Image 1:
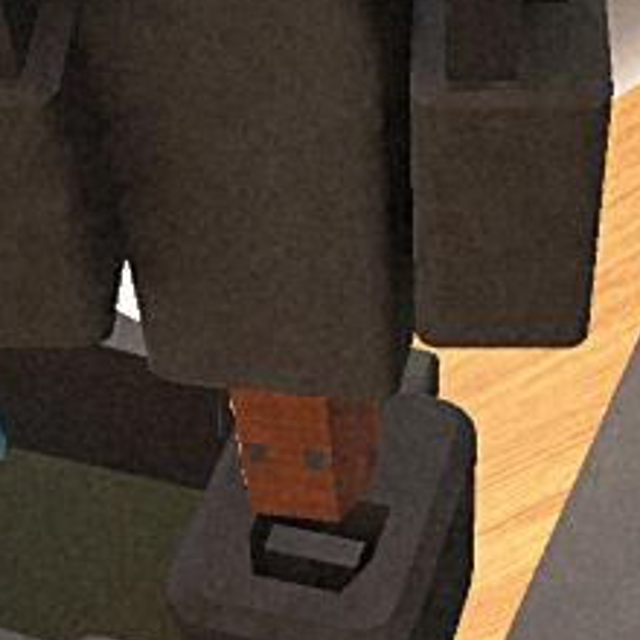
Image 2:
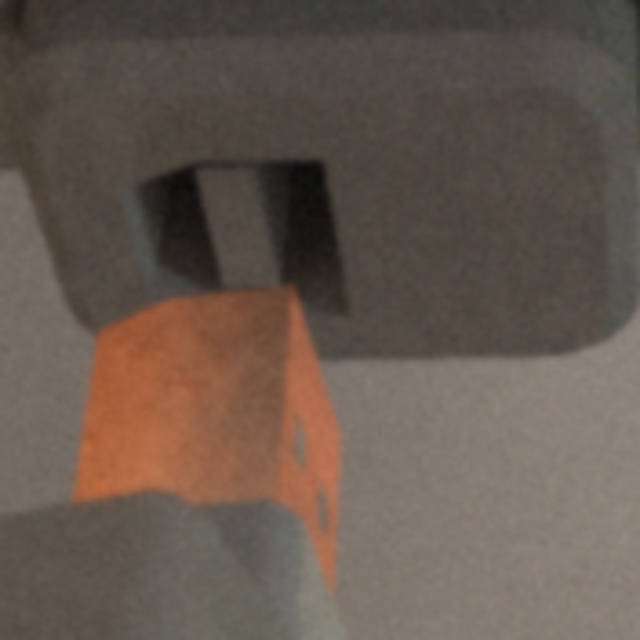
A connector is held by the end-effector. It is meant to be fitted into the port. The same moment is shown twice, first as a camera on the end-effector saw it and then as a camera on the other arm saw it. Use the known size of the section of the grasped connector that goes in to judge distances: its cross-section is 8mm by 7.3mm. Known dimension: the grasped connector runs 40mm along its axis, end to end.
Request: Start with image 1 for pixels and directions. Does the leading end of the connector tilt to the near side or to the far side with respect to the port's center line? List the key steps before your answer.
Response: Leading end at (307, 477)
30 mm back along its center line: (257, 60)
If it were straight, that would be at (265, 78)
The difference has a component of 19.5 px to the far side
At about 12.78 px/mm, that's 19.5 / 12.78 = 1.5 mm
Its tail end leans asin(1.5 / 30) = 3° that way, so its leading end points to the near side
=> Near side

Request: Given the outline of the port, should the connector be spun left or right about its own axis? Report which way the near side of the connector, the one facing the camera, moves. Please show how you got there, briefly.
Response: Across its leading end, its midline runs from (246, 470) to (369, 484)
Matched to the port, that would run from (248, 466) to (368, 488)
So it's rolled about 5° right
=> Left

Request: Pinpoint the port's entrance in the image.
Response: (313, 538)

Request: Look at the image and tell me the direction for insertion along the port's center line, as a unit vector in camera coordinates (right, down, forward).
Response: [0.00, 0.57, 0.82]

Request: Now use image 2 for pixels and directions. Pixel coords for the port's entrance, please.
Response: (236, 244)

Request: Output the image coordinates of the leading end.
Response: (219, 369)

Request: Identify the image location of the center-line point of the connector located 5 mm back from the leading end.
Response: (209, 474)

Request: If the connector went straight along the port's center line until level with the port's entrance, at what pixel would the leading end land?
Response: (237, 245)

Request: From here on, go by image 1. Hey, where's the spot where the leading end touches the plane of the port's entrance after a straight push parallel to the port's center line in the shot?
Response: (314, 537)
